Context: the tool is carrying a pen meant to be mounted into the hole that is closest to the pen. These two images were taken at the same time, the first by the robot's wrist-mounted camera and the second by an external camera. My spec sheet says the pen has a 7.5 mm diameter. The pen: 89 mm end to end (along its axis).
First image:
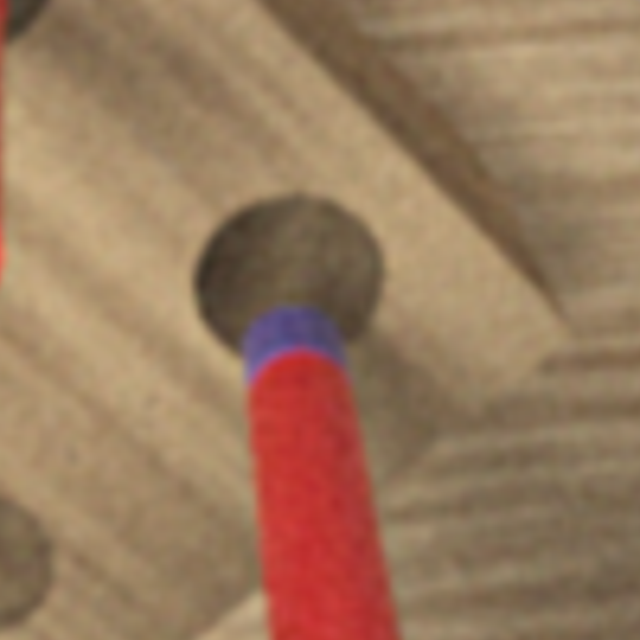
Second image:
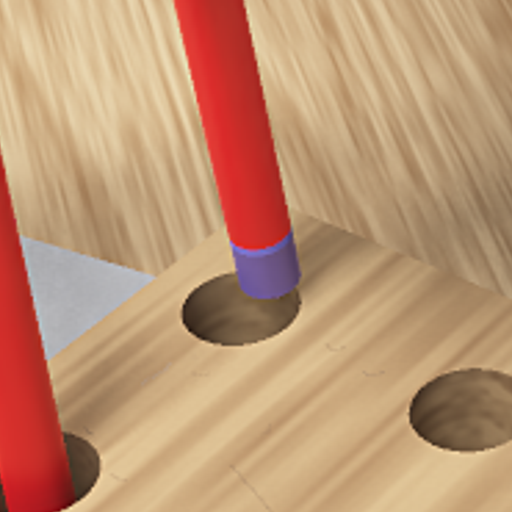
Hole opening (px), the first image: (289, 282)
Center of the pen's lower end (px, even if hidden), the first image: (292, 347)
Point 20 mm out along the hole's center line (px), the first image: (325, 411)
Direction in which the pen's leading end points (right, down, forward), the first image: [-0.07, -0.57, 0.82]
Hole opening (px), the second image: (241, 307)
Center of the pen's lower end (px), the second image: (271, 283)
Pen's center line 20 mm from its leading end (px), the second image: (243, 157)
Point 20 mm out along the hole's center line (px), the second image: (221, 174)
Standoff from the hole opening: 3 mm
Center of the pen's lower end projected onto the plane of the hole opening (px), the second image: (274, 302)
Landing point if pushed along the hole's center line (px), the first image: (287, 329)
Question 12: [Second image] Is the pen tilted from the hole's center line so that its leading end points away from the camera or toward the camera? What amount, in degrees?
4° away
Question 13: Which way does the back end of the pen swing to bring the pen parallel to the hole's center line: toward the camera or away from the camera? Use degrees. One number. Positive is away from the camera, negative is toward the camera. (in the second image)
4
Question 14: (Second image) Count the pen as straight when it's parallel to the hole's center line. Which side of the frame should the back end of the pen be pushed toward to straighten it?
Right
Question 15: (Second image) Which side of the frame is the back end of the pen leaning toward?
Left
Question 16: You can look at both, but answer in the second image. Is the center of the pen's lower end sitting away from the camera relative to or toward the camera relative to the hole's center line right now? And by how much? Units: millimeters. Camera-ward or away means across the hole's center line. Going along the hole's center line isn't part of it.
0 mm
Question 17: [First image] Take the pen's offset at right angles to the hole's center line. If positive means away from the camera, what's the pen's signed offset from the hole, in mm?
+4 mm
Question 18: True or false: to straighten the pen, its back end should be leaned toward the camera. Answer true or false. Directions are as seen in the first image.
false
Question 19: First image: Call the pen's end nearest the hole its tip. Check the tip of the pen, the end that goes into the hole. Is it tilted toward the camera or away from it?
Away from it
